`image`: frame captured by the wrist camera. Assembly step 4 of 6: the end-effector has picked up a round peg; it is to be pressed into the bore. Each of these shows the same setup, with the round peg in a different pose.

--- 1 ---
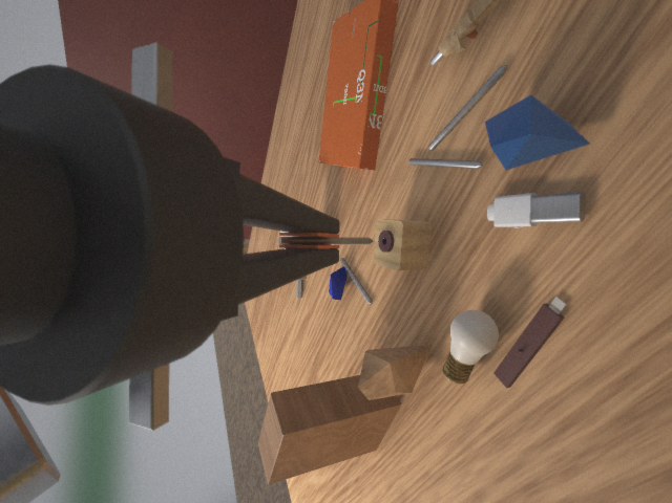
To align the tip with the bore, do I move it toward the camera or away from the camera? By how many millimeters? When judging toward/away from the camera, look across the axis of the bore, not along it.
Away, 3.6 mm
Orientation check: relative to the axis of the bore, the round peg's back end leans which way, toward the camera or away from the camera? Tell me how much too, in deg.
0°
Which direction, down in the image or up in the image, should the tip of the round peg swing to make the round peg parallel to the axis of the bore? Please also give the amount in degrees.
0°
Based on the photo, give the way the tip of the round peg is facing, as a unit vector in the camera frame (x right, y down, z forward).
[0.89, 0.00, 0.46]

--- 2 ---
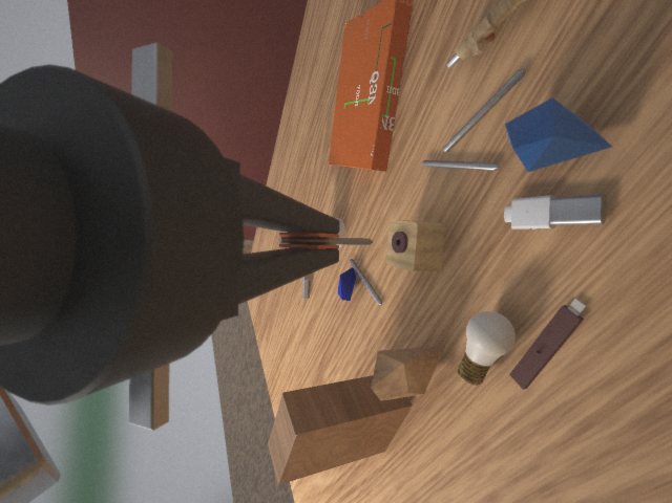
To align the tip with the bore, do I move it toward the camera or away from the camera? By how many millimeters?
0.0 mm
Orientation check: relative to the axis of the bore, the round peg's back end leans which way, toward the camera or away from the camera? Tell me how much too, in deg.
0°
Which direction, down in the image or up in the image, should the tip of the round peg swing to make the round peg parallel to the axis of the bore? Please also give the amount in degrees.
0°
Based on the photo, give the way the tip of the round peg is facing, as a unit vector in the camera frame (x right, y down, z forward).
[0.89, 0.01, 0.46]

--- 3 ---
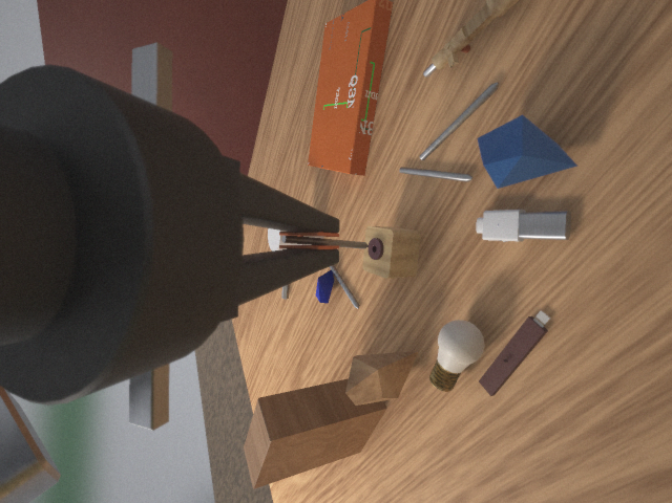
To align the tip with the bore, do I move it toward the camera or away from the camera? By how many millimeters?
Away, 2.8 mm
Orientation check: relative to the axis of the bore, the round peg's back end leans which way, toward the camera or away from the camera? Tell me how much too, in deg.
Toward, 6°
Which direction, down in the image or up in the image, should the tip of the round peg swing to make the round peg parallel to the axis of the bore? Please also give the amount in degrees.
Up, 3°
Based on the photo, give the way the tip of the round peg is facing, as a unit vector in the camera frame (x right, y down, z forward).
[0.81, 0.06, 0.59]

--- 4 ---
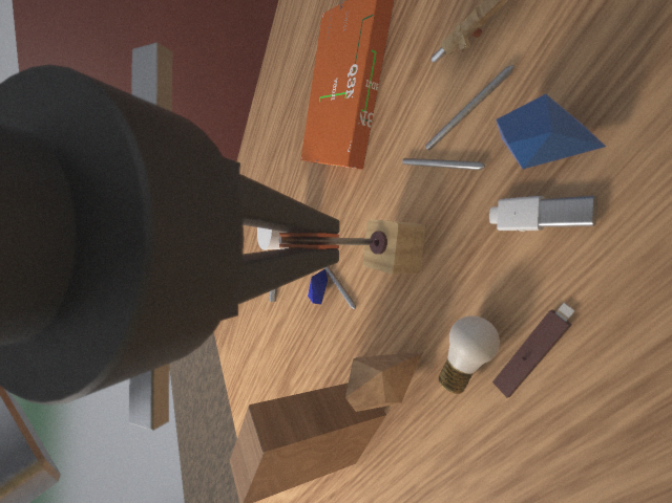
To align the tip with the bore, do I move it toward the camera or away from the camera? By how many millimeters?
Toward, 3.7 mm
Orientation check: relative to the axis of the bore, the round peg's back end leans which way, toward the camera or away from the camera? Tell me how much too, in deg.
Away, 6°
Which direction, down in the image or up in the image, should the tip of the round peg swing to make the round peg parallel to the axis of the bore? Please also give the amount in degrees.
Down, 2°
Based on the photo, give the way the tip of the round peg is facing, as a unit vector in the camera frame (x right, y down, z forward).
[0.89, 0.01, 0.46]

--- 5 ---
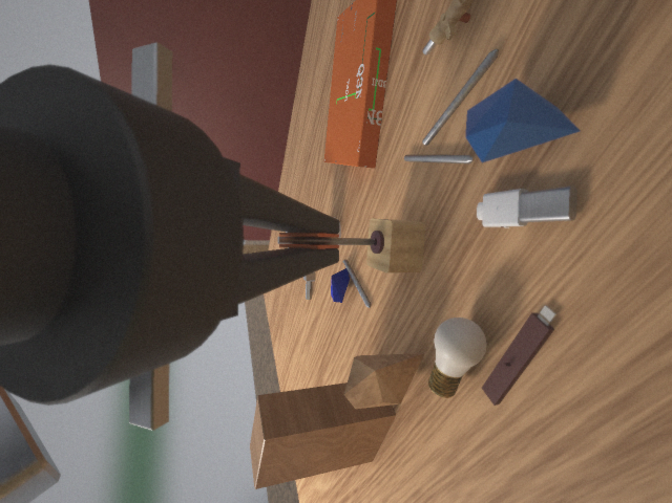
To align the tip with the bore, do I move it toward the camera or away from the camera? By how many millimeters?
Away, 0.1 mm
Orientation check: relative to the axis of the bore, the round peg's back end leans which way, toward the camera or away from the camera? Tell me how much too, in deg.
0°
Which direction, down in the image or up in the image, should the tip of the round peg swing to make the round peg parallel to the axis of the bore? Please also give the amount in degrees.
0°
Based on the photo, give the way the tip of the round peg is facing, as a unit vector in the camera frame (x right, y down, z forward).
[0.93, 0.01, 0.36]

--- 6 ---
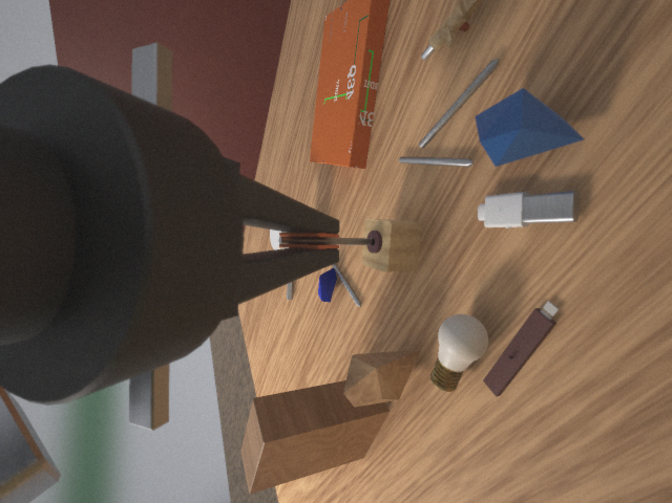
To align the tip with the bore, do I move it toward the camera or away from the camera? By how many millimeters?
0.0 mm
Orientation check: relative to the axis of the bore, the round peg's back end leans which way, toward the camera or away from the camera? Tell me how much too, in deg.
0°
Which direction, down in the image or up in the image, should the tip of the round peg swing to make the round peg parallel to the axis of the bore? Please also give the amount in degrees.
0°
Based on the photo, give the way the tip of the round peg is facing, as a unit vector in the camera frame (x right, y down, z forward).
[0.89, 0.01, 0.46]

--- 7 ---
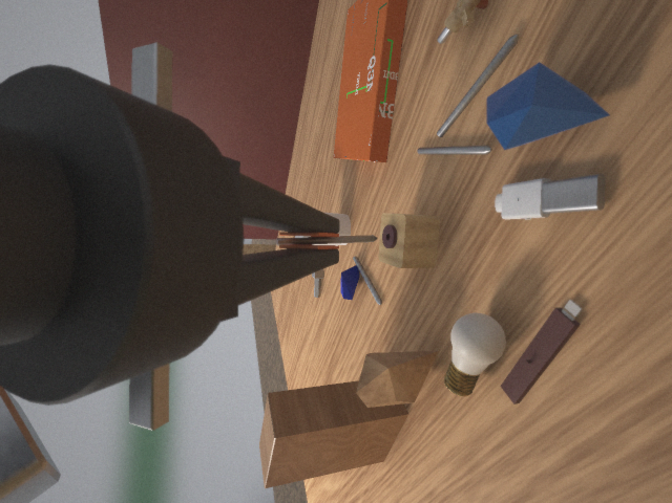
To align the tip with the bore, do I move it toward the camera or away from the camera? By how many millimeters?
Toward, 3.6 mm
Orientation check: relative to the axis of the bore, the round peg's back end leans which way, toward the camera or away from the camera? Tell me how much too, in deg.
Away, 5°
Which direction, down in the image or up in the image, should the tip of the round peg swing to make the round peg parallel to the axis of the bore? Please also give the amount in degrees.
Down, 3°
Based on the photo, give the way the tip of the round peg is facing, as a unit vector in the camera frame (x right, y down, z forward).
[0.96, -0.04, 0.27]

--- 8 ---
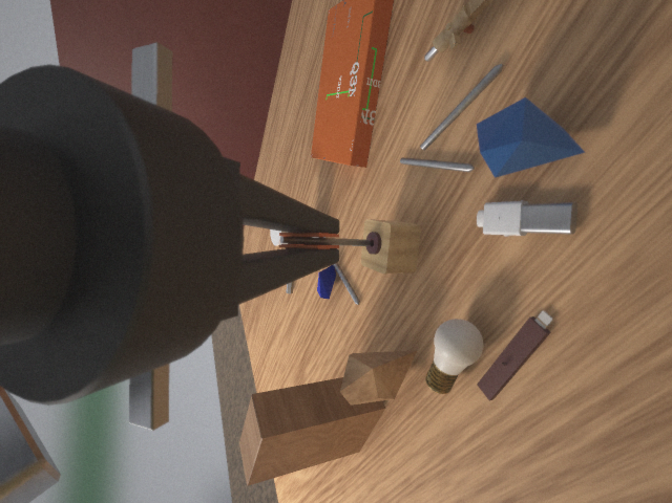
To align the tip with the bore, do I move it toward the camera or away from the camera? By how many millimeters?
Toward, 1.1 mm
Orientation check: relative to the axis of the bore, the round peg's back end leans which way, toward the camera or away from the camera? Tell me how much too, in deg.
Toward, 4°
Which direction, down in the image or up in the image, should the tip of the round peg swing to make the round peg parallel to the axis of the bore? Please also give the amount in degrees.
Up, 1°
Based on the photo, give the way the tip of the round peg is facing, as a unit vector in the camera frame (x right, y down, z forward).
[0.85, 0.03, 0.52]
